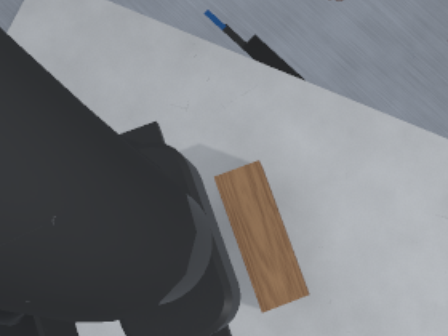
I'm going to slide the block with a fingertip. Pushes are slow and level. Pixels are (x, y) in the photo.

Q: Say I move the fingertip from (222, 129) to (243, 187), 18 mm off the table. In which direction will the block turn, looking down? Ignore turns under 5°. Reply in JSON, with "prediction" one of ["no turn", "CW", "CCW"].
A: {"prediction": "no turn"}
